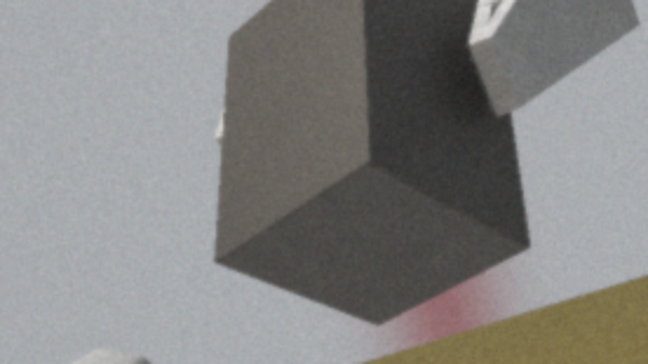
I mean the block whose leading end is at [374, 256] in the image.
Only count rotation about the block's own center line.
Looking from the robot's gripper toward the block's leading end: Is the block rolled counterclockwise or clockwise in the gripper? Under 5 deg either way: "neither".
Clockwise
